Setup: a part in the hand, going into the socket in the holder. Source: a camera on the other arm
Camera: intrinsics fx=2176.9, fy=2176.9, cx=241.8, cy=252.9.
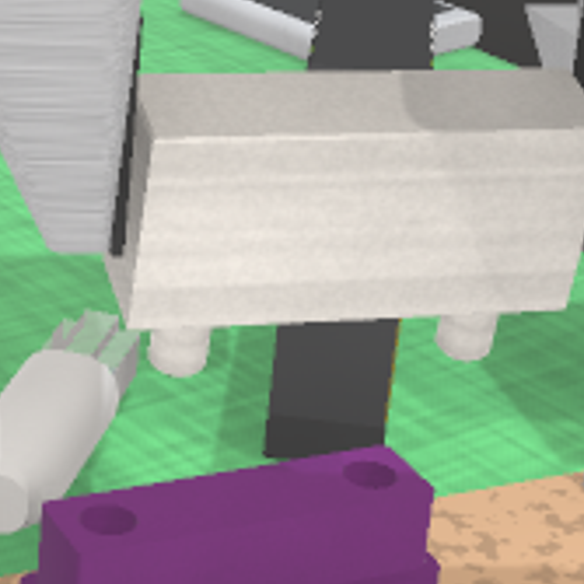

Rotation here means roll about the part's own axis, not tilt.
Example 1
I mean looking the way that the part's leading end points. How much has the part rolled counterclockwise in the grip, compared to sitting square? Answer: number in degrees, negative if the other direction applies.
5
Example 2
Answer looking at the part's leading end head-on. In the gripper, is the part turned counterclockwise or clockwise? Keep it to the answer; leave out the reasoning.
clockwise
